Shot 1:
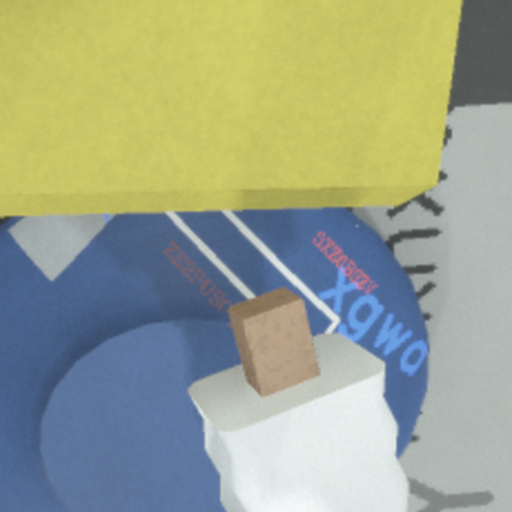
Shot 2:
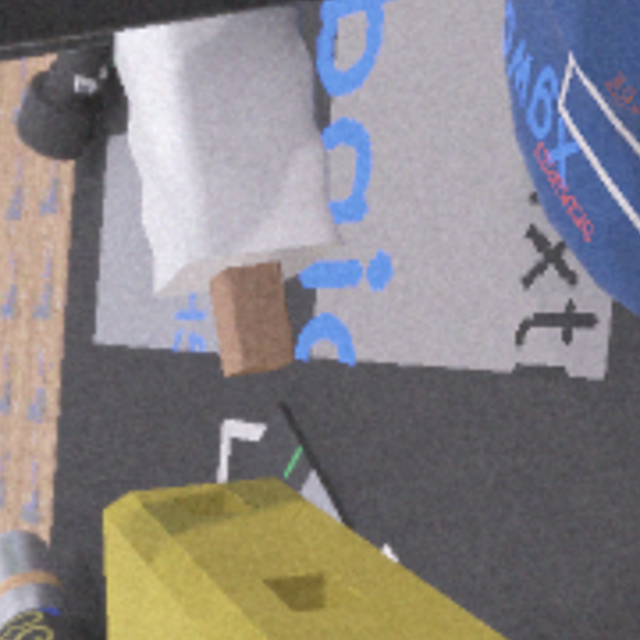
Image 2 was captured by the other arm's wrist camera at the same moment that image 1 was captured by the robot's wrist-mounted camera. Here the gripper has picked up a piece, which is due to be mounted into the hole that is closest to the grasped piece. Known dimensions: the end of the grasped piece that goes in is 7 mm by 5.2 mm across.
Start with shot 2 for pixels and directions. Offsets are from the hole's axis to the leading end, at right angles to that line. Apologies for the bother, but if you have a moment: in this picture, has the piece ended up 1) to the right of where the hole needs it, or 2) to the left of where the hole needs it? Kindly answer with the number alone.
1

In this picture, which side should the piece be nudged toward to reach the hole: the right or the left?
It should be nudged toward the left.

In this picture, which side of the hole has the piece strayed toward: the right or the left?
It has strayed toward the right.

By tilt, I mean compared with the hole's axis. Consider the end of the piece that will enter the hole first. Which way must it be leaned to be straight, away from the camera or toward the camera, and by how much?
Away from the camera, 14°

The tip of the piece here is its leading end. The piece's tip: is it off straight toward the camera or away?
Toward, by 14°.

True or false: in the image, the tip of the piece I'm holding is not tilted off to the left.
True

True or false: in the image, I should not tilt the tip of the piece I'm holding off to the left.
False
